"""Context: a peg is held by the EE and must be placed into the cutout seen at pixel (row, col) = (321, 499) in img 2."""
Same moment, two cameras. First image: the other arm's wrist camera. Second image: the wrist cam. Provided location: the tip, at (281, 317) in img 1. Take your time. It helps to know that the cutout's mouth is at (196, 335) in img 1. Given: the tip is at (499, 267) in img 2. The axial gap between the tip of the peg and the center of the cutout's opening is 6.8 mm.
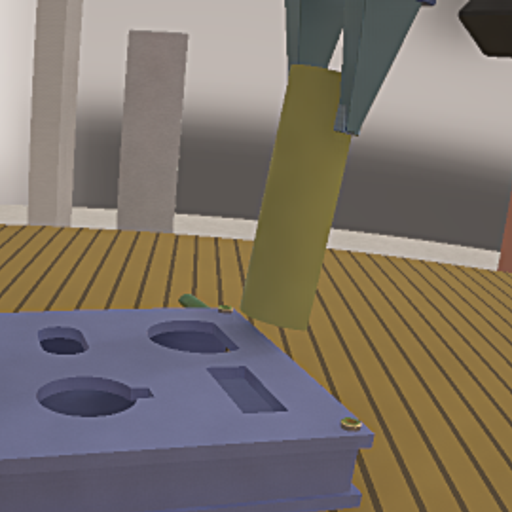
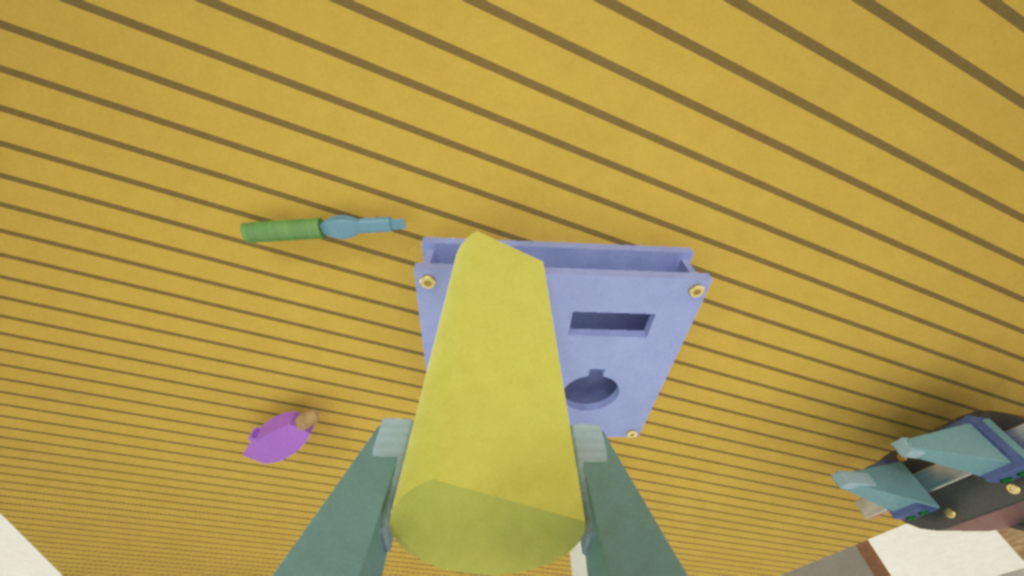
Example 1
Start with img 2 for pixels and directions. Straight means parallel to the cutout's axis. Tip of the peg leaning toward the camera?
No
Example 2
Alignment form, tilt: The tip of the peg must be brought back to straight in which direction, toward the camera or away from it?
The tip must be brought back 7° toward the camera.
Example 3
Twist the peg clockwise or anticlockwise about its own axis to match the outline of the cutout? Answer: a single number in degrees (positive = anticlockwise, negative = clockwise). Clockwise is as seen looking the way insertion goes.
24
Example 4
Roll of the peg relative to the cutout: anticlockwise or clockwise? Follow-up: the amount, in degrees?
clockwise, 24°
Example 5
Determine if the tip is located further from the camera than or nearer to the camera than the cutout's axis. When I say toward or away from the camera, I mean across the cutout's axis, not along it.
nearer
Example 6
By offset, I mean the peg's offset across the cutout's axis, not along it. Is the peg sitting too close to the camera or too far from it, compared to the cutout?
Too close
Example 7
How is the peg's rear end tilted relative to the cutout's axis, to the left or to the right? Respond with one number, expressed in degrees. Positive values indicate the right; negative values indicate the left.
-1
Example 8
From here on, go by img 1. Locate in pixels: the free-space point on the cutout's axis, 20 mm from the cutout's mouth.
(201, 285)
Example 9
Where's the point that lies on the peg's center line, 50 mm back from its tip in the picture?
(309, 193)
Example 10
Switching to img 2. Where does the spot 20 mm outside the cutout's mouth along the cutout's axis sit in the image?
(498, 354)
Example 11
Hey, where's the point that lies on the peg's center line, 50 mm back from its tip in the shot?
(495, 352)
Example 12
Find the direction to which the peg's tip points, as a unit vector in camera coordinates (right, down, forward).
[-0.01, -0.54, 0.84]
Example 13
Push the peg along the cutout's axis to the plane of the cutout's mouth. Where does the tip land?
(499, 257)
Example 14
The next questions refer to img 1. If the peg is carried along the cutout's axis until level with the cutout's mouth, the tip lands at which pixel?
(279, 333)
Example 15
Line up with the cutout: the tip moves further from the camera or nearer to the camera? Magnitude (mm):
nearer, 14.2 mm
